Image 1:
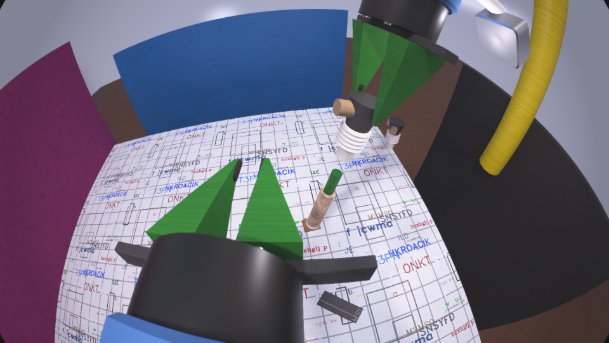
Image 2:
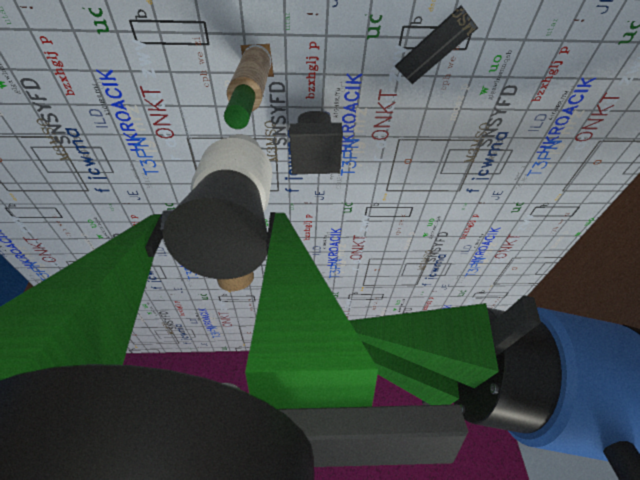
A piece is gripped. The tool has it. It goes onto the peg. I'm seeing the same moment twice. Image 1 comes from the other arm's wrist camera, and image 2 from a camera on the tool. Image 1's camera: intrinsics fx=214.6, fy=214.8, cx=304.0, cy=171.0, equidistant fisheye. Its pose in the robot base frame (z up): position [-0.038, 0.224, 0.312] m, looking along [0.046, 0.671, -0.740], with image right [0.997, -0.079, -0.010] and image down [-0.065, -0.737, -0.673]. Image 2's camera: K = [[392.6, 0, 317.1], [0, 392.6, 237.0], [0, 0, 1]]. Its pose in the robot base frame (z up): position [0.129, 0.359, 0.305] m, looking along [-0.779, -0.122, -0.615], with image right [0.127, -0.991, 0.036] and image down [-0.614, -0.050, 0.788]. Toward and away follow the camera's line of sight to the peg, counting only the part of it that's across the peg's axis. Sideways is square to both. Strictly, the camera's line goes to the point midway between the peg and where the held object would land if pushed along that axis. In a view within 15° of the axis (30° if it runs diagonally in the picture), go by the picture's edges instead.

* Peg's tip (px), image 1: x=337, y=172
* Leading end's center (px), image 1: x=344, y=156
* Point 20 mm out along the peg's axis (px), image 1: x=343, y=159
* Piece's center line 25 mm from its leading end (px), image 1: x=352, y=136
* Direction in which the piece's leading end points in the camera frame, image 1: [-0.22, 0.70, 0.68]
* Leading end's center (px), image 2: x=241, y=152
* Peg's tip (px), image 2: x=236, y=117
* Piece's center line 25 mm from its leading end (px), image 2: x=233, y=181
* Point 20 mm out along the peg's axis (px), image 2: x=230, y=134
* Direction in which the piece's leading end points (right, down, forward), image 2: [-0.03, -0.62, 0.78]
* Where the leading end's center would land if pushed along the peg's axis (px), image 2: x=249, y=126
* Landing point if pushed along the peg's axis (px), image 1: x=334, y=176
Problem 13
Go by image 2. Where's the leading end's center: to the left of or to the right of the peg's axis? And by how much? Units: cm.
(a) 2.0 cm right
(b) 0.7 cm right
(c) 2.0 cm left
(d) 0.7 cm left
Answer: b
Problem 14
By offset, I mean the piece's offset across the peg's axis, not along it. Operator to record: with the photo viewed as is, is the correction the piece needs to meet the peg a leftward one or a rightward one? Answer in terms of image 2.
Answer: Leftward
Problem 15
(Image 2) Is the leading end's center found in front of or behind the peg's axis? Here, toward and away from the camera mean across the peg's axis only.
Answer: Behind
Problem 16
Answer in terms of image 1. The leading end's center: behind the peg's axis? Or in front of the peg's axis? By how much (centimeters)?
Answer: 0.7 cm in front
